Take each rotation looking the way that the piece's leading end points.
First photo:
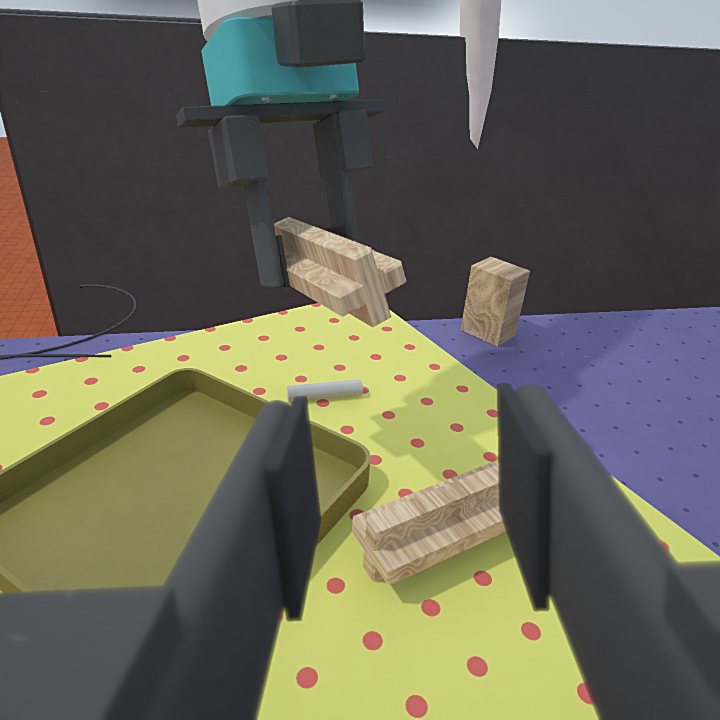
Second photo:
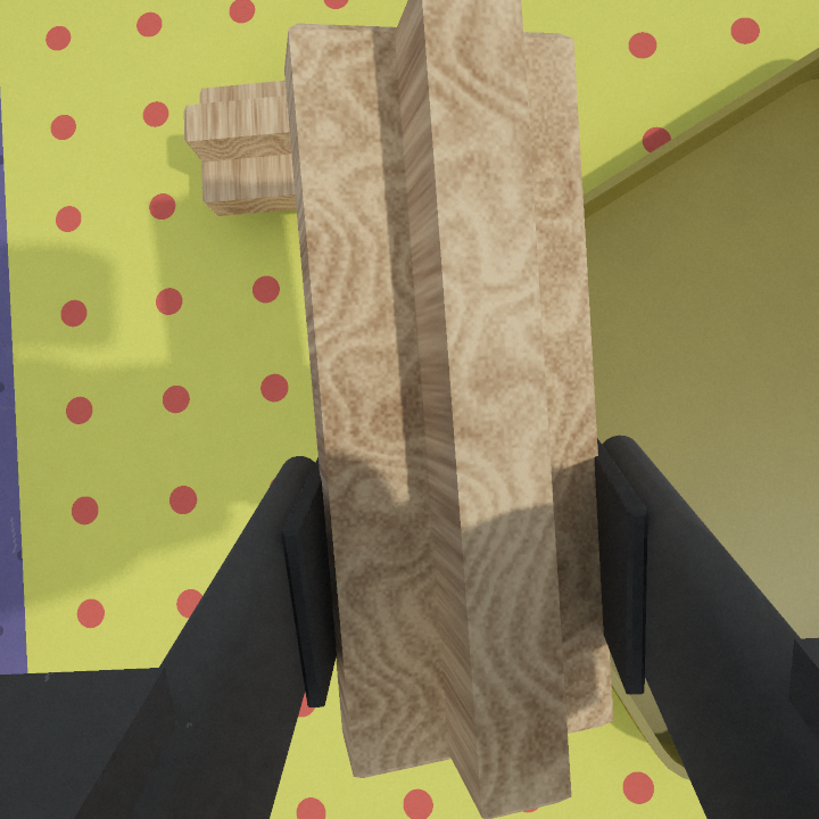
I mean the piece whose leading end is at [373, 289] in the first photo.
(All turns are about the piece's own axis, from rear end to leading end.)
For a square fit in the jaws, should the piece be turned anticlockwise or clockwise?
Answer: anticlockwise
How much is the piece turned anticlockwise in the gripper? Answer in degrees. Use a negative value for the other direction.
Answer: -17
